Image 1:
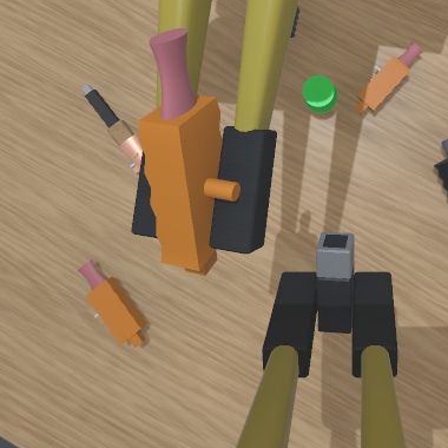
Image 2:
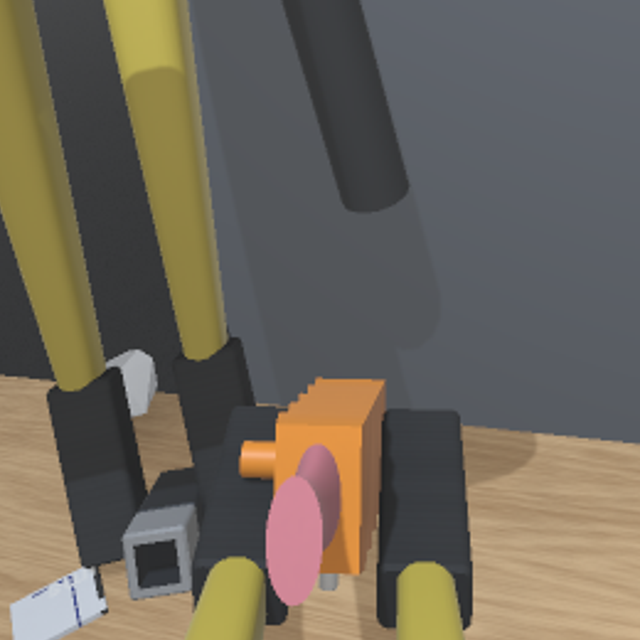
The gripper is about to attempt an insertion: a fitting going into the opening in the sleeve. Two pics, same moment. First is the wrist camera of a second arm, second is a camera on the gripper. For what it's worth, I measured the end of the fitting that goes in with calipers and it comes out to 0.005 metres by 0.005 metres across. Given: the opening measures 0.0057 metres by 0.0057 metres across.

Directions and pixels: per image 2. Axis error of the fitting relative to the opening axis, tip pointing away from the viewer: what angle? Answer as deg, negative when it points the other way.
+7
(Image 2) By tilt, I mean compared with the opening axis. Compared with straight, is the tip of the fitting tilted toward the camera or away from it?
The tip is tilted 7° away from the camera.
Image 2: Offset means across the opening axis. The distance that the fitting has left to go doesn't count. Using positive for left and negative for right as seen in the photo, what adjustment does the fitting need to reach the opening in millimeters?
+19 mm
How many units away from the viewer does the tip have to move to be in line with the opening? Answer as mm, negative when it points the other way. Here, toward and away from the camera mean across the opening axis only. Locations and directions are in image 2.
+25
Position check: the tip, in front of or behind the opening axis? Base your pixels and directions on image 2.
in front
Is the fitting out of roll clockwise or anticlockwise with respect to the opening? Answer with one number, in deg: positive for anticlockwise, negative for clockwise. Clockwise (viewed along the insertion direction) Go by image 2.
-9
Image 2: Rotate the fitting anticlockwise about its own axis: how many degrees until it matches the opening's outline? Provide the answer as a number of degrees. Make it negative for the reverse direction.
+9
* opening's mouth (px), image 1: [335, 241]
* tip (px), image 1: [201, 266]
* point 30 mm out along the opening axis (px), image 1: [333, 126]
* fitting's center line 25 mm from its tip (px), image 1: [188, 172]
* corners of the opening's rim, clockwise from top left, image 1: [326, 234], [348, 235], [345, 248], [322, 247]
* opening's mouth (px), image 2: [157, 564]
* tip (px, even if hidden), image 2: [354, 429]
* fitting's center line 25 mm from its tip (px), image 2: [333, 466]
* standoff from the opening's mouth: 1 mm
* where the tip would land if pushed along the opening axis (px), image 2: [354, 427]
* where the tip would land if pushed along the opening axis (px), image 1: [202, 268]
